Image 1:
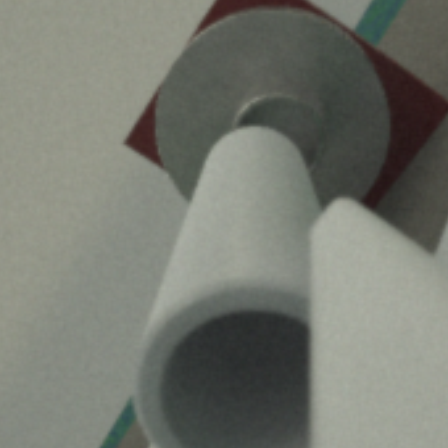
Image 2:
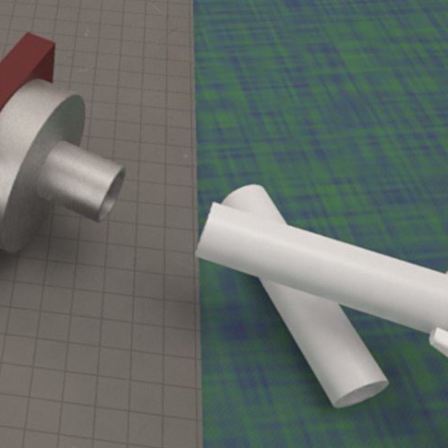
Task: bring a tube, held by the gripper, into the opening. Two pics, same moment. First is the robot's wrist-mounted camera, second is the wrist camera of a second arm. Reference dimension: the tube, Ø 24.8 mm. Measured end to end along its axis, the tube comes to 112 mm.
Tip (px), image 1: [254, 177]
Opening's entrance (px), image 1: [277, 141]
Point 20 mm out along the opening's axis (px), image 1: [274, 160]
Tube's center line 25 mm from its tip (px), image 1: [254, 200]
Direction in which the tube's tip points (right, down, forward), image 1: [0.02, -0.27, 0.96]
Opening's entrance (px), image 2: [112, 195]
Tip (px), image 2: [204, 229]
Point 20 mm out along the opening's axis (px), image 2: [152, 213]
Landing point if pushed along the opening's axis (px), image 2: [113, 189]
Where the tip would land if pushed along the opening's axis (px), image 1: [265, 133]

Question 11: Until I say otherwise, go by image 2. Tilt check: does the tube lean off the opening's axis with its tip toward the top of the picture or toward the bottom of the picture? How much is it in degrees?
6° down

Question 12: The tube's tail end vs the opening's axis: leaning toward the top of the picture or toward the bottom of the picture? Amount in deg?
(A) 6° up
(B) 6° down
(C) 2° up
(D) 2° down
A

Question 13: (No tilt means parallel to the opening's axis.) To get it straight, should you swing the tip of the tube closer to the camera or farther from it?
farther

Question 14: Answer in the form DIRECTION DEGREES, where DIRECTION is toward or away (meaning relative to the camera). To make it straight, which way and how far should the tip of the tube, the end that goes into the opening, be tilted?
away 5

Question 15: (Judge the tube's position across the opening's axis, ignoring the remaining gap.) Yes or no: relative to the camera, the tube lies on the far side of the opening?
No

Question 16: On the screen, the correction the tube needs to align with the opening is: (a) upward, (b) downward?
(b) downward

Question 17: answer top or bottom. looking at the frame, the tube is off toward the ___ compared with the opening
top

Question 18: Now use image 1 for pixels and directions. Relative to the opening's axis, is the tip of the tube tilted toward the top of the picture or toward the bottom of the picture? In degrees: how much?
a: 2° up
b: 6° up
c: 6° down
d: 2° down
c

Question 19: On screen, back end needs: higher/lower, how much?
Lower, 6°
